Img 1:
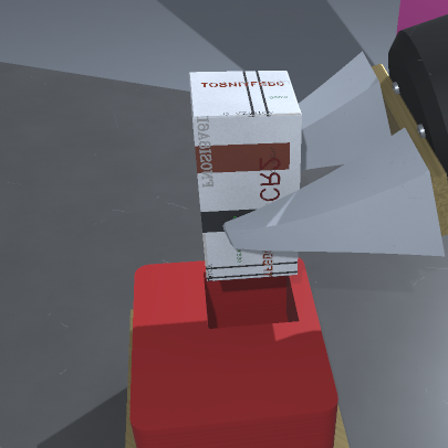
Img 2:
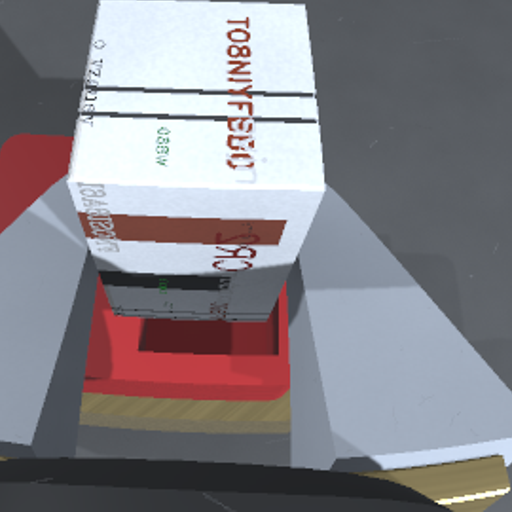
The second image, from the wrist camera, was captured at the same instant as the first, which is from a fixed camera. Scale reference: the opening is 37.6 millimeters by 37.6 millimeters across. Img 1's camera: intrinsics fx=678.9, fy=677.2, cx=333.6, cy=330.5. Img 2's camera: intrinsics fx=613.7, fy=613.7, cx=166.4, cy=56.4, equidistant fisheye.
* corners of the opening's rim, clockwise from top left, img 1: x=203, y=271, x=286, y=266, x=299, y=321, x=208, y=328
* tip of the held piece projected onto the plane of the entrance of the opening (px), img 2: x=191, y=287
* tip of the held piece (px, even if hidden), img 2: x=193, y=251
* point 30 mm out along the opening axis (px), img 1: x=247, y=239
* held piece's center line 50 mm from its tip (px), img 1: x=244, y=136
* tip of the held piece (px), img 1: x=248, y=251
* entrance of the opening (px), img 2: x=210, y=289
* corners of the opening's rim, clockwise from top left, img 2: x=147, y=226, x=276, y=230, x=279, y=355, x=137, y=351
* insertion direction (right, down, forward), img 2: [0.02, 0.64, 0.77]
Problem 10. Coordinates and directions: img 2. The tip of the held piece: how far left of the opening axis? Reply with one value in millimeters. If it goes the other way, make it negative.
5
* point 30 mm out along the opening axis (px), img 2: x=216, y=249
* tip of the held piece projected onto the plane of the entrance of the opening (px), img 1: x=250, y=303
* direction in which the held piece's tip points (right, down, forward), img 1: [-0.06, 0.73, 0.68]
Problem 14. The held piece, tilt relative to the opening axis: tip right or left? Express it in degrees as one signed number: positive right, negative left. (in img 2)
0
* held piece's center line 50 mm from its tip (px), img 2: x=197, y=140
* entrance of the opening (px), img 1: x=249, y=295
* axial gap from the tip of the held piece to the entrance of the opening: 28 mm
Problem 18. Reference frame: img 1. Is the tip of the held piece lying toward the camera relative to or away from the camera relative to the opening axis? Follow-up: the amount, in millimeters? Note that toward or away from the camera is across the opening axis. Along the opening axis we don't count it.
toward, 5 mm
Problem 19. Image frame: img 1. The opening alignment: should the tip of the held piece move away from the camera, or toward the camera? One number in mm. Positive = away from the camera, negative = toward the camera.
5
